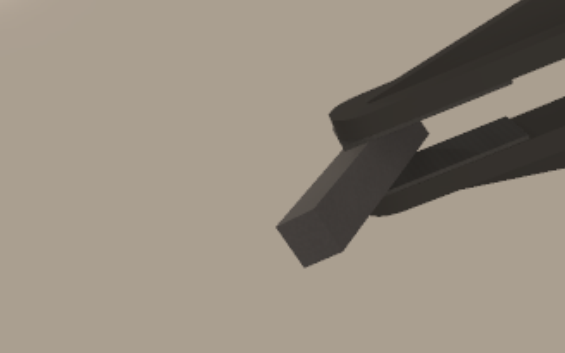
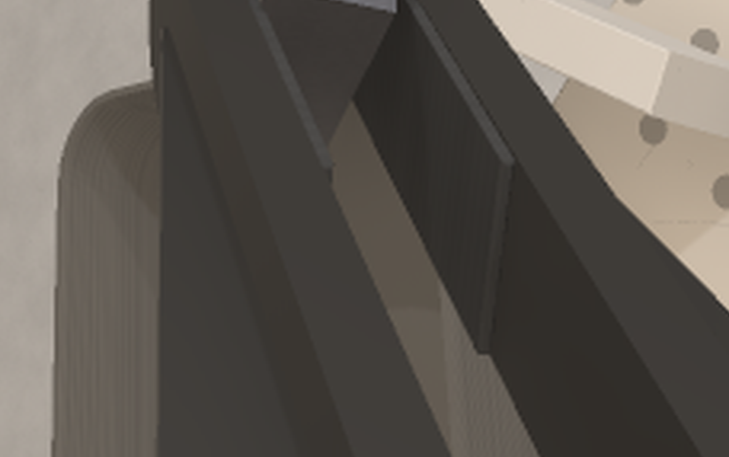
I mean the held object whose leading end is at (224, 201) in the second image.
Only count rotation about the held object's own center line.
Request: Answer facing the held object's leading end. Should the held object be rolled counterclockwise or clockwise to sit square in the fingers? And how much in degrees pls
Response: Clockwise, 15 degrees
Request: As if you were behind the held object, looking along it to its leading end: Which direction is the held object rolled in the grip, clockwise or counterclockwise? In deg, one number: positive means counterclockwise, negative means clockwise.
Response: -15
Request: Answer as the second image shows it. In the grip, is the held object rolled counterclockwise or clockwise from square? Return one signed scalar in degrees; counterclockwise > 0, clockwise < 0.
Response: -15
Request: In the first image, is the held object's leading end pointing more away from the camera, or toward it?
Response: Toward
